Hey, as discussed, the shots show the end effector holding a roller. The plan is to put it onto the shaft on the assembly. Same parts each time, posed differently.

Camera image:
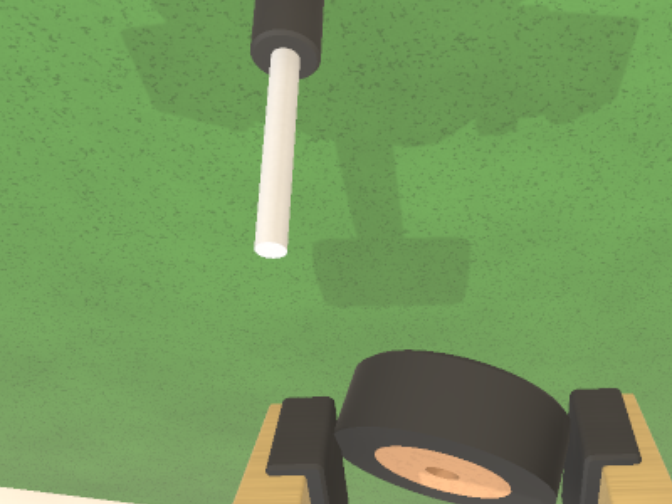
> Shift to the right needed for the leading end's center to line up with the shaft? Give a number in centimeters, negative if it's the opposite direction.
-2.90
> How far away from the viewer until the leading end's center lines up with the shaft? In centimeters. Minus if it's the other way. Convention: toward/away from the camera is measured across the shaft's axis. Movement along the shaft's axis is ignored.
-0.68

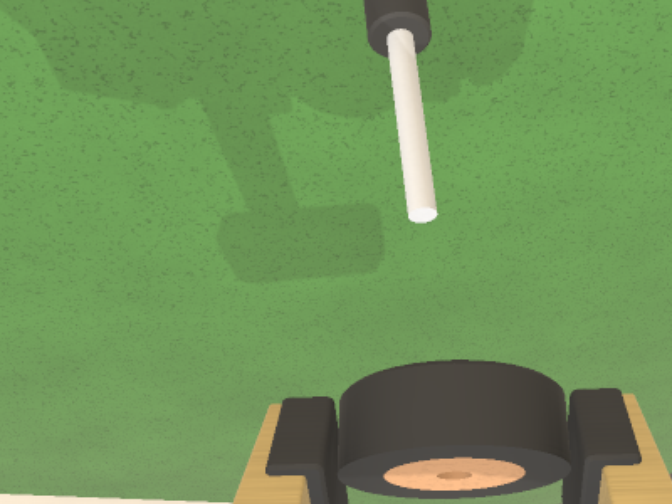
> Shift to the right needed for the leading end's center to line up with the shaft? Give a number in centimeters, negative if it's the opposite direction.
-0.09
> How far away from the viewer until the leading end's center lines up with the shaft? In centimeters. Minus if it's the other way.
-0.13
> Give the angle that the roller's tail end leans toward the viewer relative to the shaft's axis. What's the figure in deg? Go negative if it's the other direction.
1

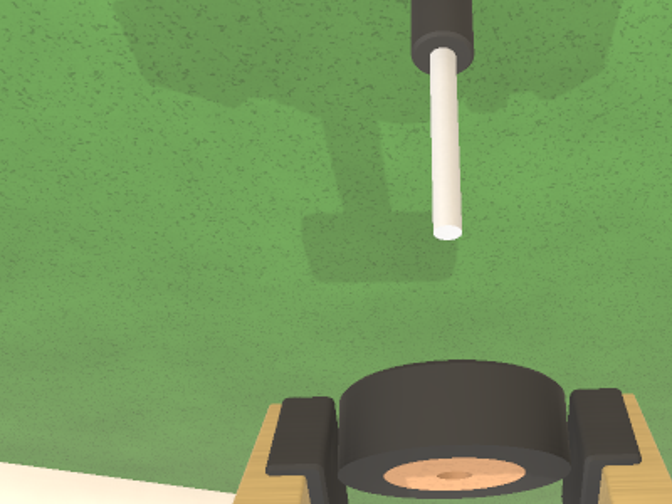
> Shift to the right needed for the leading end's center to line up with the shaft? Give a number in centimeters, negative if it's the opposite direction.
0.00
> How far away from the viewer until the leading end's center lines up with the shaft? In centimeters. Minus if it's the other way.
0.01
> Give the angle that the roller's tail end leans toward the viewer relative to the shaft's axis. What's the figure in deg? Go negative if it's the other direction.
0

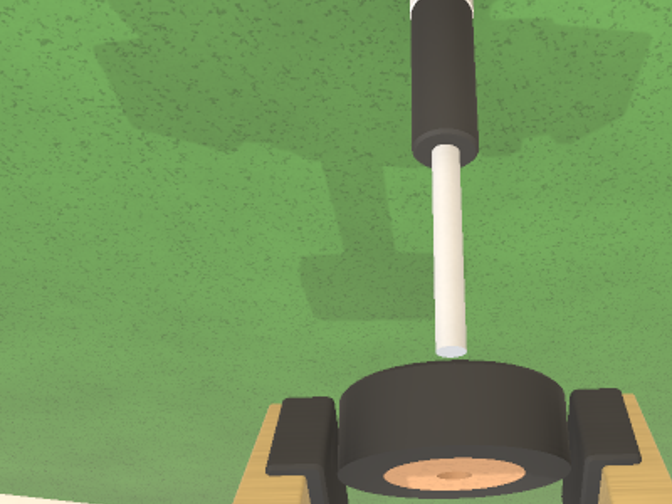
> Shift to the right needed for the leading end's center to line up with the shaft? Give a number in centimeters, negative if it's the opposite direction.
0.00
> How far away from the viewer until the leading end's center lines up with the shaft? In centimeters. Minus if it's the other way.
0.00
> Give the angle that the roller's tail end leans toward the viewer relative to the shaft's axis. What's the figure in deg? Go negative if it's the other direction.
0

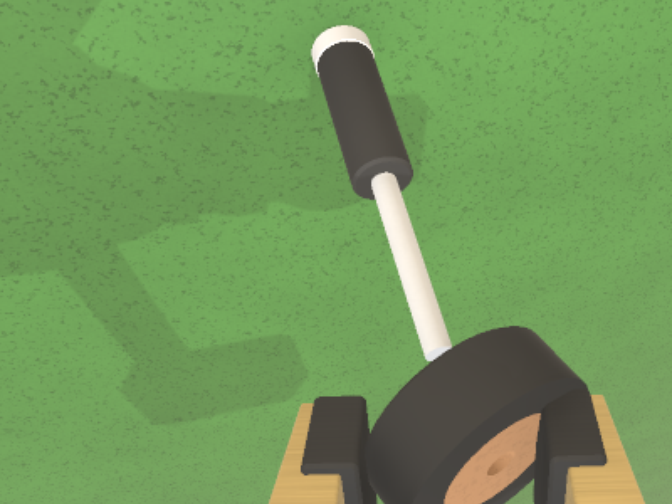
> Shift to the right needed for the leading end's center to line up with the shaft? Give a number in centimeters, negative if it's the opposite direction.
0.05
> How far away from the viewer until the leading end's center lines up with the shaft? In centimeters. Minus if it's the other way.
0.45
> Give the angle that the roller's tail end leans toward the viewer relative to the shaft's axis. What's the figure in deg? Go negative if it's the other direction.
4

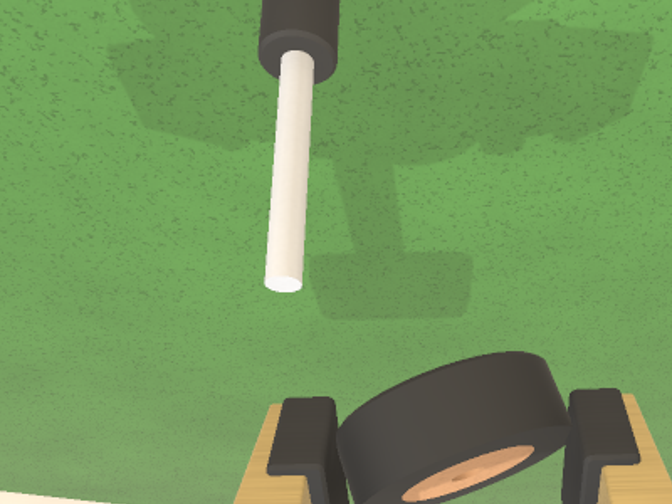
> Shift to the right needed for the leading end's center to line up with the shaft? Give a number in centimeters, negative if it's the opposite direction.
-2.21
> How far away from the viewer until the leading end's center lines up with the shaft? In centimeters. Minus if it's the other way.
-1.77

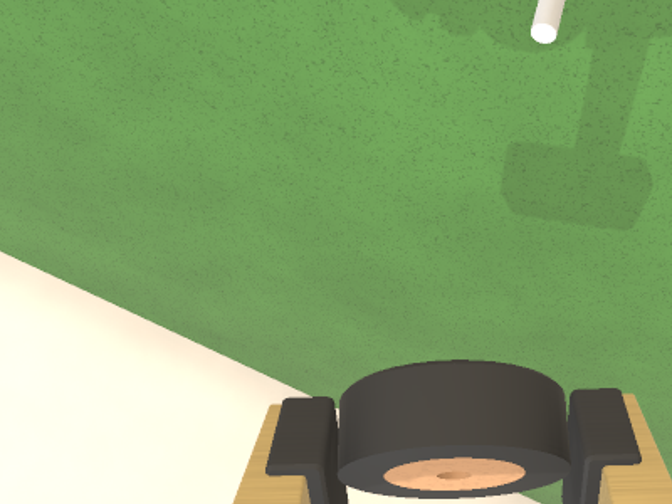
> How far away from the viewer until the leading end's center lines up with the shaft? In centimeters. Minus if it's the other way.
-0.19
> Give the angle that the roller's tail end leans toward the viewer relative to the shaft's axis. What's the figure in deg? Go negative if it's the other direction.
2

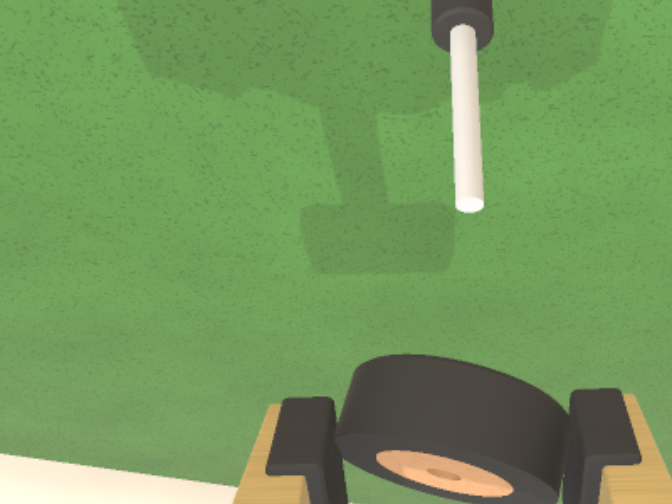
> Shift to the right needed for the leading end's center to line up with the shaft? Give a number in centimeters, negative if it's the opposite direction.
0.23
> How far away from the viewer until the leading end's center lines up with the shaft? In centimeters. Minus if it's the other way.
-0.02
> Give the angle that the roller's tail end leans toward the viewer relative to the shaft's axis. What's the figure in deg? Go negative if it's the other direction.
1
